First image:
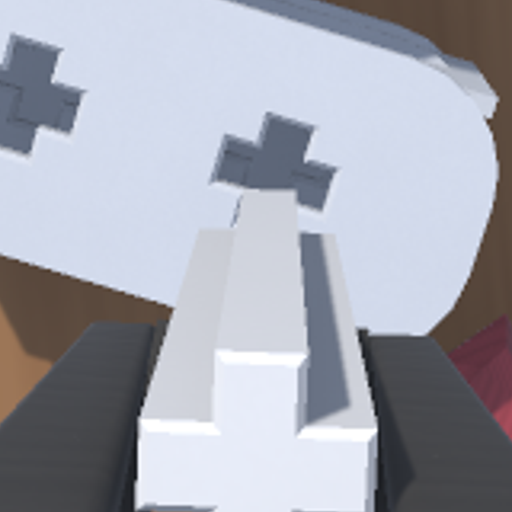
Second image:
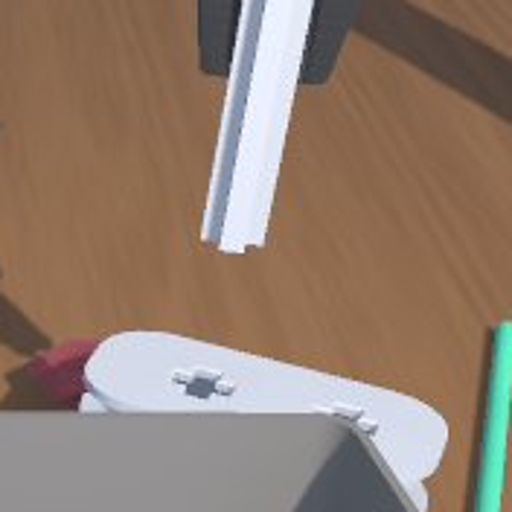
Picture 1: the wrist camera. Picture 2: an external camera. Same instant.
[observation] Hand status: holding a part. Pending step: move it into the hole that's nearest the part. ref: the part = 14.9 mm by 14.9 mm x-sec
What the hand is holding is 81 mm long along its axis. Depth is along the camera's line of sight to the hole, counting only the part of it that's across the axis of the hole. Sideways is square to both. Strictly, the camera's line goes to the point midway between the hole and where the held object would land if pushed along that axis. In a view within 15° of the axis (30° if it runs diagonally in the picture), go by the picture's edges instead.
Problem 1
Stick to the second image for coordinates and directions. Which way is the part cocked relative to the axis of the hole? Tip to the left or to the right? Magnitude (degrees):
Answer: Right, 1°

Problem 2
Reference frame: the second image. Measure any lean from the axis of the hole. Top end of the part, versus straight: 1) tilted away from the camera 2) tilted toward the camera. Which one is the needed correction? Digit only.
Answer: 1

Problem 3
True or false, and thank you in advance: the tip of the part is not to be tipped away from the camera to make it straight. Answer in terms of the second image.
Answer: True

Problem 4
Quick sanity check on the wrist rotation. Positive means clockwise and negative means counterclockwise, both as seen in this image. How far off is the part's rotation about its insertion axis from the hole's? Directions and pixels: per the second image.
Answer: -15°

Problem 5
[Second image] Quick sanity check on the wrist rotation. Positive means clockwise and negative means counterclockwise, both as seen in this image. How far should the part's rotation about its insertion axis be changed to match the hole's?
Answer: 15°

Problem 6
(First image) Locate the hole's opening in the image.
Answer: [275, 177]

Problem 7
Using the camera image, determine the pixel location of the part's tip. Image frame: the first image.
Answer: [266, 256]

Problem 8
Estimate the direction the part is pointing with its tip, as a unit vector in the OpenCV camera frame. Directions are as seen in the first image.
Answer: [0.00, -0.08, 1.00]

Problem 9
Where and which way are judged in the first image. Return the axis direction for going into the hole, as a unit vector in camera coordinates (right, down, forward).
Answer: [0.03, -0.16, 0.99]

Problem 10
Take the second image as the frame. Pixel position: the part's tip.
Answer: [231, 238]

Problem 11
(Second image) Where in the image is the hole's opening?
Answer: [201, 382]

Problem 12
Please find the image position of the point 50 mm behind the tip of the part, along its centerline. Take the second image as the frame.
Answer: [266, 55]

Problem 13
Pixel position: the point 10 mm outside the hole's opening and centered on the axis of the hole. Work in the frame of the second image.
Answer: [208, 349]

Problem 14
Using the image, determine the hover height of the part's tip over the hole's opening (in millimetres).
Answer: 42 mm

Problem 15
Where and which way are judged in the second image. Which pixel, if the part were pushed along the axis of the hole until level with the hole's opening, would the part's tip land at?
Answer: [201, 382]

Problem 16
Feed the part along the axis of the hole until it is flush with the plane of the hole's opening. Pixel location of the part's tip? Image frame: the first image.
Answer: [274, 177]
